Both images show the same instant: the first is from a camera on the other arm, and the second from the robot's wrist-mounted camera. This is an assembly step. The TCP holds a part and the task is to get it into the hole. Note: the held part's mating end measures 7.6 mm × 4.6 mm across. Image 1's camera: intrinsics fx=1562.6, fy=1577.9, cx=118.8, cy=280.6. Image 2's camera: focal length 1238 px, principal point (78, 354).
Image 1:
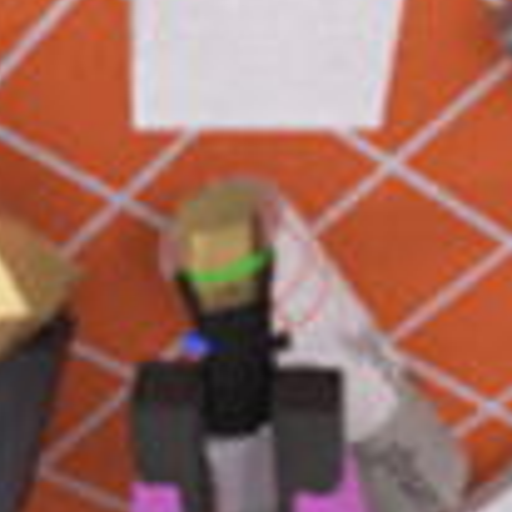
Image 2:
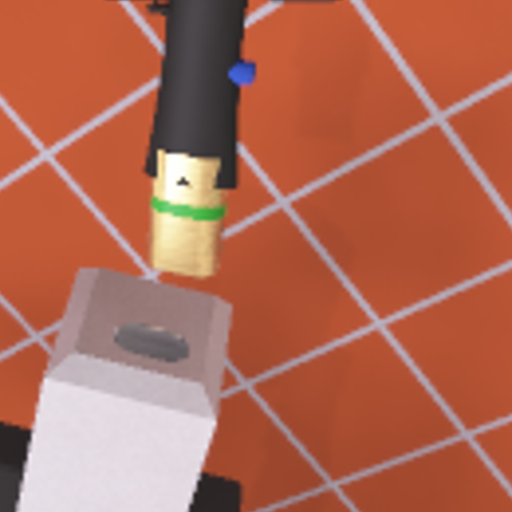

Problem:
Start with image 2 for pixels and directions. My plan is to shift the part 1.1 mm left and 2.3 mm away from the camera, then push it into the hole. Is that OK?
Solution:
Not yet. Tilt the part's rear end 9 deg right and 8 deg towards the camera, pivoting on its leading end. Roll it 13 deg counterclockwise, as seen from its rear end. Then make that move, and slide it straight in.

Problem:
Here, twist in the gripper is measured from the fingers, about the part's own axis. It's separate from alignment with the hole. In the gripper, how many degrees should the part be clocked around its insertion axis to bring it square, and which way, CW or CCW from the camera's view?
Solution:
23° CCW

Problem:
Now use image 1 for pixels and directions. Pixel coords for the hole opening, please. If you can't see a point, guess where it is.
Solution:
(236, 84)

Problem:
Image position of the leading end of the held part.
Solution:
(216, 208)

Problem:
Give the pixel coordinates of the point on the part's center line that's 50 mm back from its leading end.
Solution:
(254, 460)

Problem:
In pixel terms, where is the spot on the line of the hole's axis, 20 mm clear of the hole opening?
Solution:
(221, 248)

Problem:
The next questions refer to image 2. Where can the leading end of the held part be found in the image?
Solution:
(182, 265)

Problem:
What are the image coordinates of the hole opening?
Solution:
(151, 342)

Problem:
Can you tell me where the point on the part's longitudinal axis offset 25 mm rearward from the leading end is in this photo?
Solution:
(205, 20)

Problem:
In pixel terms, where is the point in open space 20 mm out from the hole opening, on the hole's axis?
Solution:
(192, 187)

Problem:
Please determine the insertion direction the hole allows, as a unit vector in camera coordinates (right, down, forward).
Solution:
[-0.17, 0.77, 0.61]

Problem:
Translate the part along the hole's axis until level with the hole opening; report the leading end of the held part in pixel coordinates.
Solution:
(158, 356)

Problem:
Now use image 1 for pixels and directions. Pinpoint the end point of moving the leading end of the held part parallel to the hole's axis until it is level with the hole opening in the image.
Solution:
(225, 104)

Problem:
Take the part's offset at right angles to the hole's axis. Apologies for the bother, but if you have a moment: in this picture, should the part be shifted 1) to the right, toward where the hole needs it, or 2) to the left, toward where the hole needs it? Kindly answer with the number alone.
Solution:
1

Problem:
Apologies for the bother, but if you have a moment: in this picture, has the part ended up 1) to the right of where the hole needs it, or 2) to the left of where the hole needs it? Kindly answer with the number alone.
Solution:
2

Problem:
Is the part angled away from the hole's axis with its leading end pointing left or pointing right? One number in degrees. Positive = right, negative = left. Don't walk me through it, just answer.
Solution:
-8

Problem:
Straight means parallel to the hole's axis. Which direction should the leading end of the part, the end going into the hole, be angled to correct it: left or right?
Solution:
right
